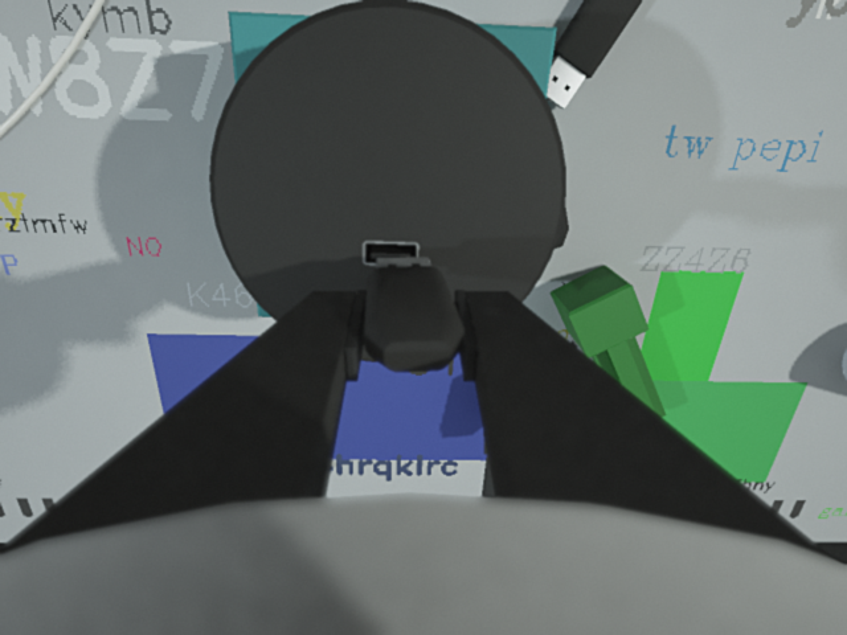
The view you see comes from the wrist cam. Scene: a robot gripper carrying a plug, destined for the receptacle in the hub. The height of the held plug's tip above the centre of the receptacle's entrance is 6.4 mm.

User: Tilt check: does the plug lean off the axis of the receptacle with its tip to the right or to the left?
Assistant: Left

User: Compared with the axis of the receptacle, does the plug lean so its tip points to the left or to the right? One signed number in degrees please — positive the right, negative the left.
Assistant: -2

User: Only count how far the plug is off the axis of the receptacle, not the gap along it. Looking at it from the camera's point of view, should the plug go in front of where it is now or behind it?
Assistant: front

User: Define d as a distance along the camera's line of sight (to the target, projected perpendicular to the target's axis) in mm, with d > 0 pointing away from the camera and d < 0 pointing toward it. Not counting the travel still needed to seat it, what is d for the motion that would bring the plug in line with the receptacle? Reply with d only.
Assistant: -1.3

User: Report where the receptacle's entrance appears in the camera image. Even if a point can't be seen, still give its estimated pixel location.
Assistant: (390,253)

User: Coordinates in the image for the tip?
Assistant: (402,266)

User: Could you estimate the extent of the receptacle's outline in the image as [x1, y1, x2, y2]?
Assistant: [364, 242, 417, 264]

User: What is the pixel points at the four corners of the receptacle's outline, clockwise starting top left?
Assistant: (364,242), (417,244), (416,264), (364,263)

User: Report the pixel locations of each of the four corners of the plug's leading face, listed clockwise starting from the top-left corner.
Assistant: (376,257), (428,256), (428,275), (377,276)

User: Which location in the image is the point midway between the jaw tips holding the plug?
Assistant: (410,303)

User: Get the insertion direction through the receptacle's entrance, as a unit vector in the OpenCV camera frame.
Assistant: [-0.03, -0.41, 0.91]

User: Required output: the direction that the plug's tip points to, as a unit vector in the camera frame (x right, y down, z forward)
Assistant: [-0.06, -0.42, 0.91]

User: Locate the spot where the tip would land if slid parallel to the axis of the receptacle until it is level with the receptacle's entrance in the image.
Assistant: (402,258)

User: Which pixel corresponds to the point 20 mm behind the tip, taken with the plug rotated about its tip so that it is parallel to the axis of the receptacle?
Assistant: (404,298)
